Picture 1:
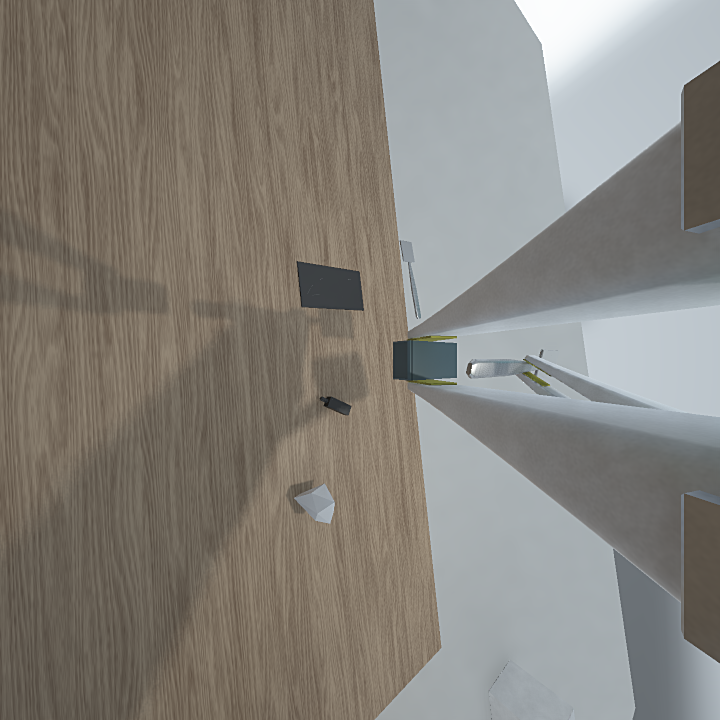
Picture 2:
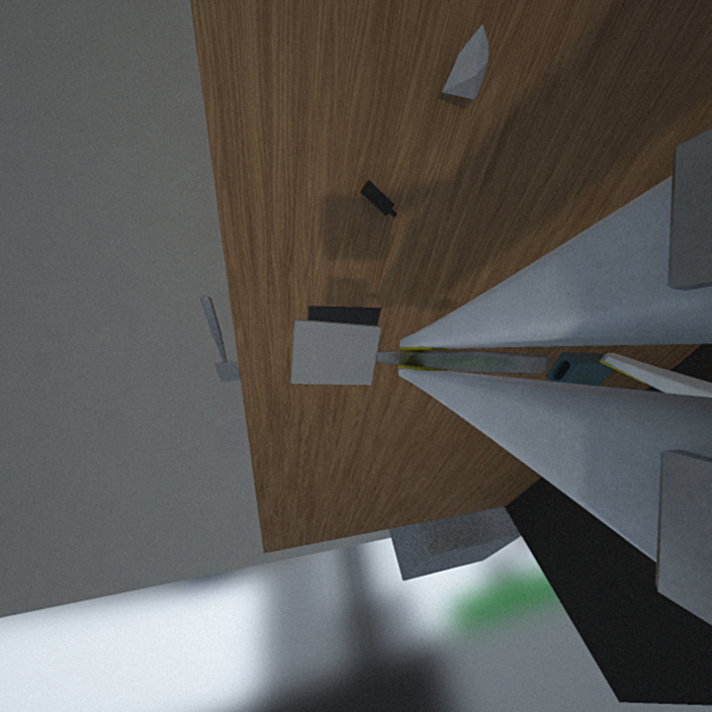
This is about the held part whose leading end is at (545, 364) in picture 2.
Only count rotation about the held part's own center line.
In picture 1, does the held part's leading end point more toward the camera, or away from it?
toward

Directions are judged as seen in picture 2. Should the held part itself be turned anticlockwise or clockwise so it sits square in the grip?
anticlockwise

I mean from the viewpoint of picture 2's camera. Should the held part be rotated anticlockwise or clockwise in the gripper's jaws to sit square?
anticlockwise

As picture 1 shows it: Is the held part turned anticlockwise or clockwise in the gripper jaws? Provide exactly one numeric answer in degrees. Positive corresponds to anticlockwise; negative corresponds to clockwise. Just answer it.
20

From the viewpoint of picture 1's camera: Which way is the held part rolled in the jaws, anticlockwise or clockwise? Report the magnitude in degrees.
anticlockwise, 20 degrees
